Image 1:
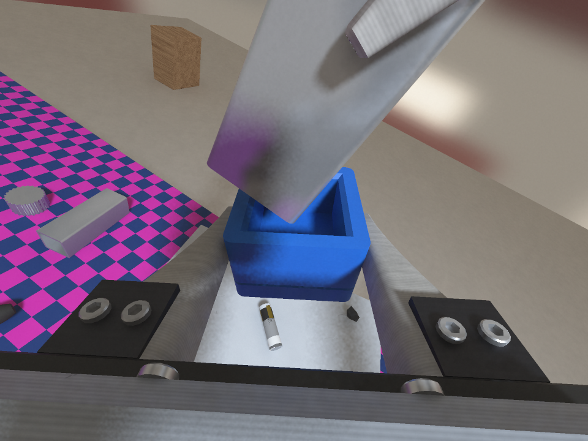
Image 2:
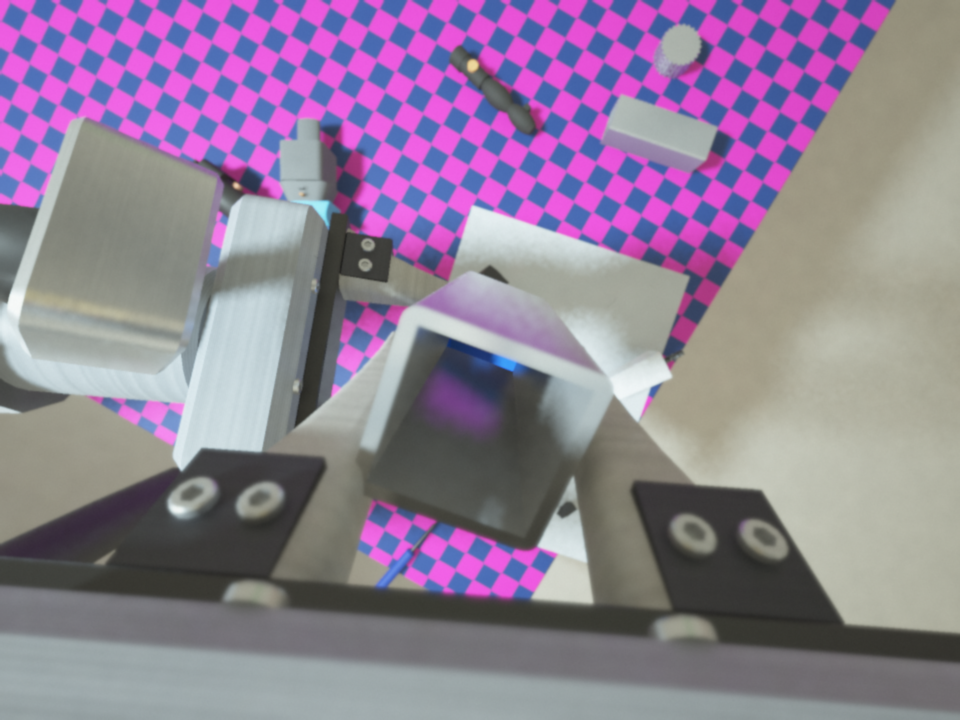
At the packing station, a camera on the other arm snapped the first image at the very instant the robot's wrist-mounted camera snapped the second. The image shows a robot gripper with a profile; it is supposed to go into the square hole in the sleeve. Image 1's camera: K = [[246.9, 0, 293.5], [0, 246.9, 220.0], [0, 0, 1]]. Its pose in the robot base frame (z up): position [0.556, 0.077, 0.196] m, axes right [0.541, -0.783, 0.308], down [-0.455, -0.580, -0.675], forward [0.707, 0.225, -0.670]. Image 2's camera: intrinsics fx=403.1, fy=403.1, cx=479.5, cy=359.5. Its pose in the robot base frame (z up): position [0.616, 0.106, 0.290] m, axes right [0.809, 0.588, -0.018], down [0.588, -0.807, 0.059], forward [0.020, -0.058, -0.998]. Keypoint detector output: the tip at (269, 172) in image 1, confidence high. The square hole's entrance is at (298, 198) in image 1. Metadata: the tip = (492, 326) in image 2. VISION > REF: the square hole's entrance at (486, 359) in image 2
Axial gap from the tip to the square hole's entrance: 9 mm

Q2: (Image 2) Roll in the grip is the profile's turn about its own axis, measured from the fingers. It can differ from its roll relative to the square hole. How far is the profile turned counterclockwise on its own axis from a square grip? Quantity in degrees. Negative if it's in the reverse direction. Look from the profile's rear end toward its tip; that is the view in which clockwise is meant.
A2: -16.6
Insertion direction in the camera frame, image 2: [0.00, 0.22, 0.97]
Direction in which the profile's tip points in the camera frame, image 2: [0.06, -0.27, 0.96]
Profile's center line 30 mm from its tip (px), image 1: (322, 86)
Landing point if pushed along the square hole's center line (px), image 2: (491, 333)
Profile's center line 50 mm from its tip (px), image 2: (486, 366)

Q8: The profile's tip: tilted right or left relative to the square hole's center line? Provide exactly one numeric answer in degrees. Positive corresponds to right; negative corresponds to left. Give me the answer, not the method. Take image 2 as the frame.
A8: 0.8

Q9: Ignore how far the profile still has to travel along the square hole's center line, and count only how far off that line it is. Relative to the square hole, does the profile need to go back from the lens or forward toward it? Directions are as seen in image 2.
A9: Forward toward the lens, 10 mm.
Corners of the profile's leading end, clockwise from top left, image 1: (203, 163), (251, 131), (317, 179), (292, 226)
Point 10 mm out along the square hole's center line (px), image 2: (486, 352)
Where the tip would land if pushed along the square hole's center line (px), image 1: (270, 194)

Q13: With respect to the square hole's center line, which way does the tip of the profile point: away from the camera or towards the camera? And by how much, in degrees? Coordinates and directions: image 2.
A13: Away, 28.6°

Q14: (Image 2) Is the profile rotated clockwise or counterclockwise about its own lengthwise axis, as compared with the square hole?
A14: Clockwise

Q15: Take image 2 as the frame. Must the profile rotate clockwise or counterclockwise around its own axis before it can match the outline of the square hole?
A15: Counterclockwise

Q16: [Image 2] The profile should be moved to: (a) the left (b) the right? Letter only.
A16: a

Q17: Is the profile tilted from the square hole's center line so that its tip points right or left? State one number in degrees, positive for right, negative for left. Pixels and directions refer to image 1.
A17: -28.3

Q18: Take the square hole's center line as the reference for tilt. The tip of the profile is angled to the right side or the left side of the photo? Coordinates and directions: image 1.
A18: It is angled to the left side.

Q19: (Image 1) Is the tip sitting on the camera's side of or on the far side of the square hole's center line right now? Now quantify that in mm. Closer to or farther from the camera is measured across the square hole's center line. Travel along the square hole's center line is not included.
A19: Far side, 2 mm

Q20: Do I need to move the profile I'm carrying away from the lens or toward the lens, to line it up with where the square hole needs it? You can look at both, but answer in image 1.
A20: I need to move it toward the lens.
